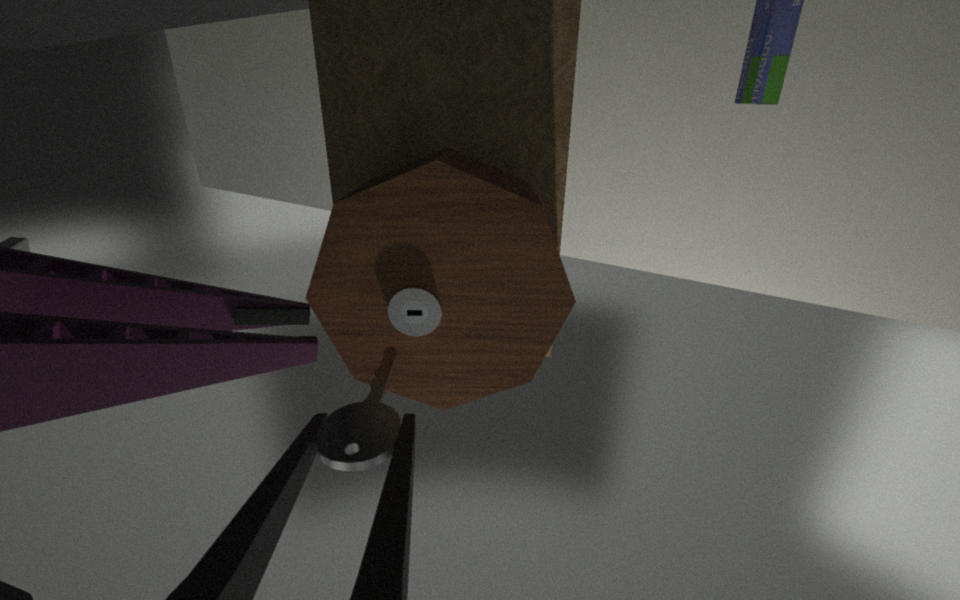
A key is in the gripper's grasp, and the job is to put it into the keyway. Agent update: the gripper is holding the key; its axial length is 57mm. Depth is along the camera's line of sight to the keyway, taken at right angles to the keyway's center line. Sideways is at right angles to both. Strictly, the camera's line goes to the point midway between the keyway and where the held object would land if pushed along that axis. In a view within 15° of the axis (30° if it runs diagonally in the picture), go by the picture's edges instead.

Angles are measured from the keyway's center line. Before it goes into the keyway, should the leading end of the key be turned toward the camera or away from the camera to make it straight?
away

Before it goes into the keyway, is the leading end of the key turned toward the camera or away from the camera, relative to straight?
toward

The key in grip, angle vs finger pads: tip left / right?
right

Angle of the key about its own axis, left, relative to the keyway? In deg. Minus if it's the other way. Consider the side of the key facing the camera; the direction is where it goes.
0
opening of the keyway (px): [414, 312]
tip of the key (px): [391, 348]
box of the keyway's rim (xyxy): [406, 309, 422, 315]
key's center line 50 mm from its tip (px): [354, 448]
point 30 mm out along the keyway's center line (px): [403, 346]
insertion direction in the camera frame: [0.01, -0.39, 0.92]
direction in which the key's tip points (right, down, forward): [0.04, -0.46, 0.89]
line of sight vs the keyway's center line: 28°
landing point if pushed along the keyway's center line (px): [404, 312]
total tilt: 5°
